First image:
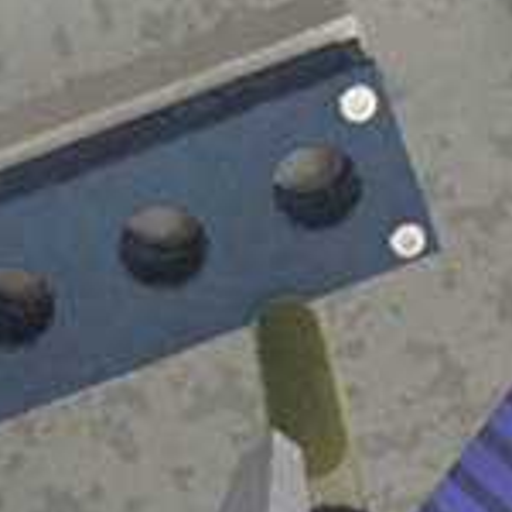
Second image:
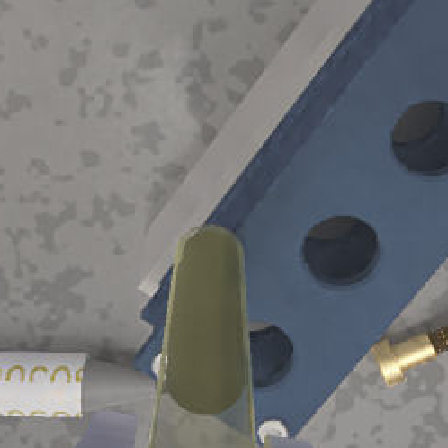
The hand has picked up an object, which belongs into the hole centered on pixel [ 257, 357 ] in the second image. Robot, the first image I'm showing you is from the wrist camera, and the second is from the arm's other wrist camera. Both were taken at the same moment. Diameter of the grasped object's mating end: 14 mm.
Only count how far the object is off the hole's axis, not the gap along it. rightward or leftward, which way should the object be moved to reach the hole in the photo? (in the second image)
rightward

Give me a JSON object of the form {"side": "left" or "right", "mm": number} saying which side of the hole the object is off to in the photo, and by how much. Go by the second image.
{"side": "left", "mm": 8.8}

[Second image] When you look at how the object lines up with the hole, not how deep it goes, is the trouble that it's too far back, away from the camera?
No

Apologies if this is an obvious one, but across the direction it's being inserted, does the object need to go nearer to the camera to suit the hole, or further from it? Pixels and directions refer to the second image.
further

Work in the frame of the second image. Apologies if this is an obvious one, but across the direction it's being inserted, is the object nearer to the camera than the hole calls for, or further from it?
nearer

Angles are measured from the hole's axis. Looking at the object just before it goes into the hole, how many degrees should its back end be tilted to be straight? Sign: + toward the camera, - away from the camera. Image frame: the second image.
-2°

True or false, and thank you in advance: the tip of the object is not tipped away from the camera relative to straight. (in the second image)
False
